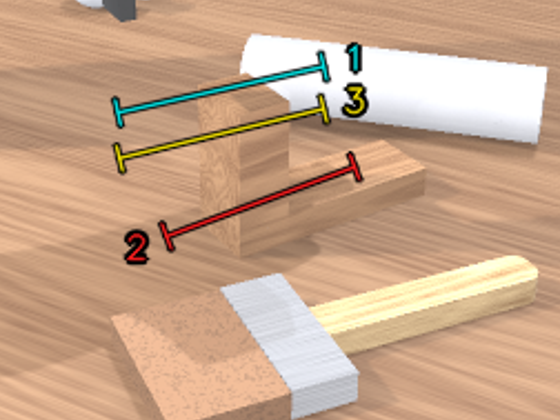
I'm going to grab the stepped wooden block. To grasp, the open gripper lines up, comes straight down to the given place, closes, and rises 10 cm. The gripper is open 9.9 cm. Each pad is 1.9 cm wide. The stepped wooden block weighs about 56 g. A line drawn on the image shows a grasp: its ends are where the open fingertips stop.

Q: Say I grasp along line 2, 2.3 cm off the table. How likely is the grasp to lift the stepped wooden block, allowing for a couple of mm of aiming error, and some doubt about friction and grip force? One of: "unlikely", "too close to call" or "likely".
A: likely
